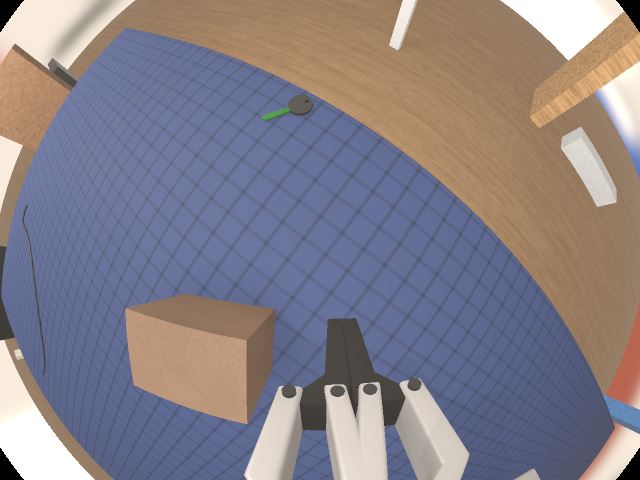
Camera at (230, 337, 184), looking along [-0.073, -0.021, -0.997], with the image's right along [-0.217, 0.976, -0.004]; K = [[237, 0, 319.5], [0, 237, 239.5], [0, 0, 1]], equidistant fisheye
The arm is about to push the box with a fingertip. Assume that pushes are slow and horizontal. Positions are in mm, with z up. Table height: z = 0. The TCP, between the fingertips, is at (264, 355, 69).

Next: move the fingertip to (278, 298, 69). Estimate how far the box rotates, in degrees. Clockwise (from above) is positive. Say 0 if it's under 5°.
-9
